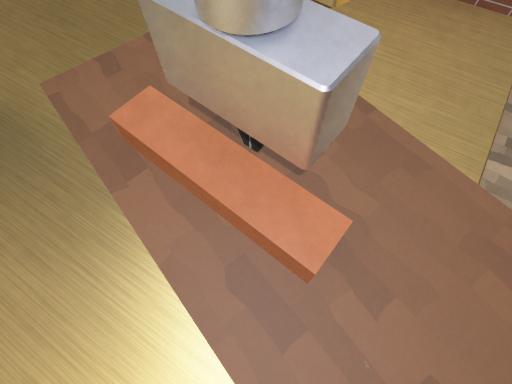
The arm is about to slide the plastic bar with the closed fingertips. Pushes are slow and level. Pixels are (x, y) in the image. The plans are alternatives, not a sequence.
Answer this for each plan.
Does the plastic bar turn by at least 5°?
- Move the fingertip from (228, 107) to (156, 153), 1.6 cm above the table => Yes
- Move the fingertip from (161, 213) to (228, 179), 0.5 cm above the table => No
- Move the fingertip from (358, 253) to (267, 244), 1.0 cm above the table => Yes
